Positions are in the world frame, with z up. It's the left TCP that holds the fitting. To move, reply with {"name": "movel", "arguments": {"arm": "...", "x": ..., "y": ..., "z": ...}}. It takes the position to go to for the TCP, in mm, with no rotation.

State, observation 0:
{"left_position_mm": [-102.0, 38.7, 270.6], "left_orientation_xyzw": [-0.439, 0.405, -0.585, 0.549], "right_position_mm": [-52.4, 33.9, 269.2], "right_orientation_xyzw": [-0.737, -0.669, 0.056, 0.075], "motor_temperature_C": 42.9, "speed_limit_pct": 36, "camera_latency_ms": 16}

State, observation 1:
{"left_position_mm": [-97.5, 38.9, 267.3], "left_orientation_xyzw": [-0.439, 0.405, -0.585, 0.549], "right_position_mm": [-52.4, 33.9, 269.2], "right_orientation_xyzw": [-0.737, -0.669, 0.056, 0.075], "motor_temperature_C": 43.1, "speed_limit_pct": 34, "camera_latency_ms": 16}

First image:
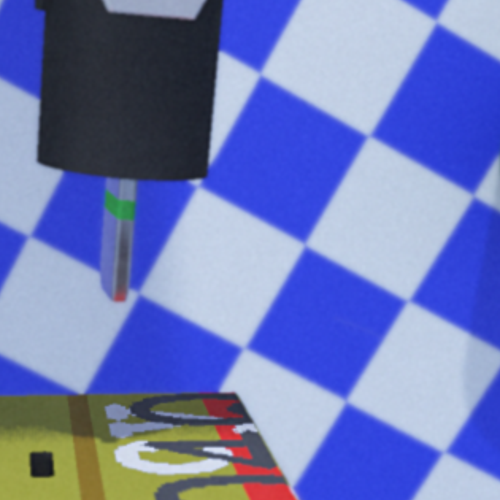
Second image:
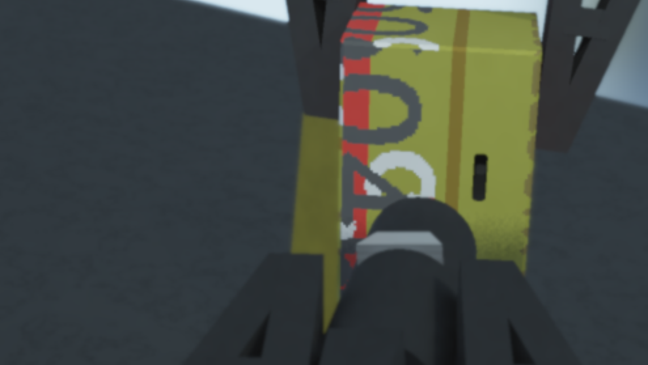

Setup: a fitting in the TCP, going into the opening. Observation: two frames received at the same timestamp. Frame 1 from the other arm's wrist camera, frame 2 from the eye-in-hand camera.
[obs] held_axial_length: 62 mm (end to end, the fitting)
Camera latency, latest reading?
16 ms
